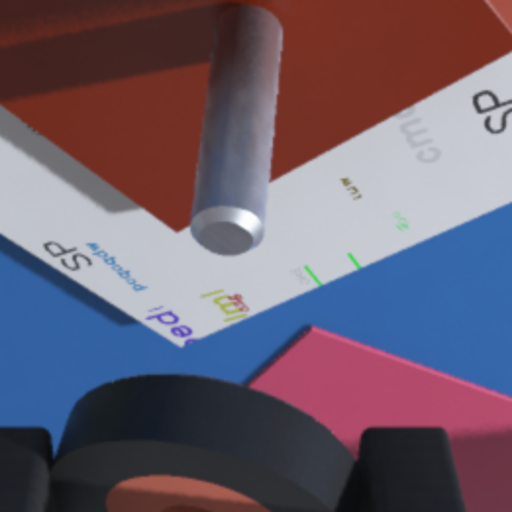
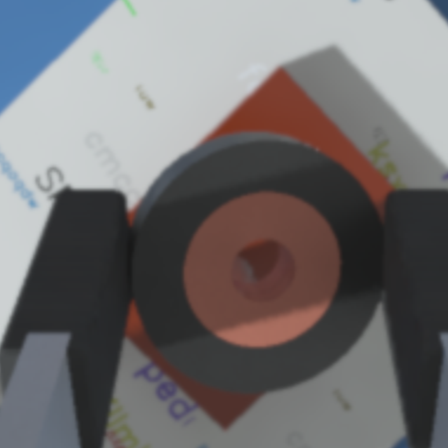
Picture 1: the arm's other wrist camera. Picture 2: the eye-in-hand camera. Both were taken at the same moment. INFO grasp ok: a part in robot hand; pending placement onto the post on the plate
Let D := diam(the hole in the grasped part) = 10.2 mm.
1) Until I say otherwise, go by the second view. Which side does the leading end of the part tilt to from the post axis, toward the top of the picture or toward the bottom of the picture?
Up
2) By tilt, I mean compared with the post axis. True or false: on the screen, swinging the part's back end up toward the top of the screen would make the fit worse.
False
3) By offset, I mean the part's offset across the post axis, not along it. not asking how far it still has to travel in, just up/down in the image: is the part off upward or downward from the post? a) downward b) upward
b
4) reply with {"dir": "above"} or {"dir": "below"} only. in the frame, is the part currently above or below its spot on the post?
{"dir": "above"}
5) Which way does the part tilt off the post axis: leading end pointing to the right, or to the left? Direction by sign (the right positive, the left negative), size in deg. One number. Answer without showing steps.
-8
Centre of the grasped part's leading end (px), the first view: (214, 459)
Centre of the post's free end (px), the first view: (226, 239)
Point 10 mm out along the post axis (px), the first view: (218, 305)
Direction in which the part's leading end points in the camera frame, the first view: [0.23, -0.87, 0.43]
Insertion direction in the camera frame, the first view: [0.10, -0.92, 0.38]
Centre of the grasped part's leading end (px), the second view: (249, 253)
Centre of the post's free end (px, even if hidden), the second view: (243, 318)
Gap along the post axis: 23 mm
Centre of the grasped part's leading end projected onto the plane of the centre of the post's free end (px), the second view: (239, 228)
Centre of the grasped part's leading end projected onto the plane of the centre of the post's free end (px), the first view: (229, 316)
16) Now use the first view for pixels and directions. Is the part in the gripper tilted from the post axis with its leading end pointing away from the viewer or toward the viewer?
Away
